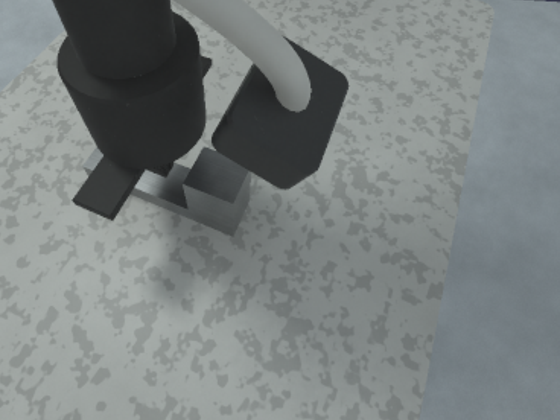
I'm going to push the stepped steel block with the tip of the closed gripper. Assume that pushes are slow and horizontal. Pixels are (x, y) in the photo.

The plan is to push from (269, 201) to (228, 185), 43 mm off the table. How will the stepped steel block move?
It slides along with almost no turn.
